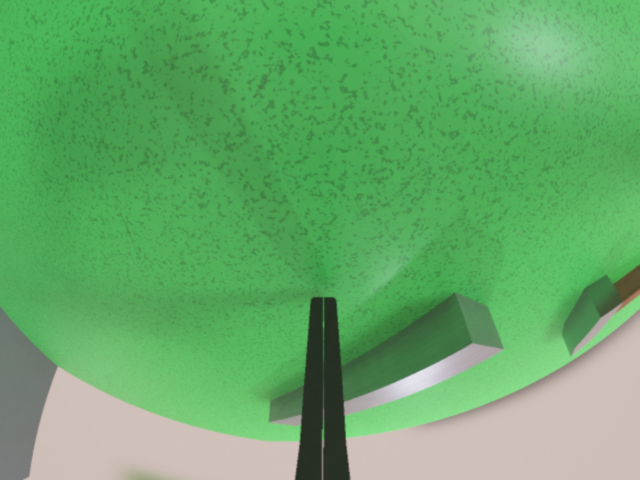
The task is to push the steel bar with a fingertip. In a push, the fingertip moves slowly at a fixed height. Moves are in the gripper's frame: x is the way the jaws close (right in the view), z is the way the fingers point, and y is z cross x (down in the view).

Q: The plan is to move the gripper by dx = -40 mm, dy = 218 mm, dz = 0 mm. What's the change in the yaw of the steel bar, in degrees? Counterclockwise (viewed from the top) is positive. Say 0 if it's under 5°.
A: 8

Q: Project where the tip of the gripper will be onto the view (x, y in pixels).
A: (287, 405)
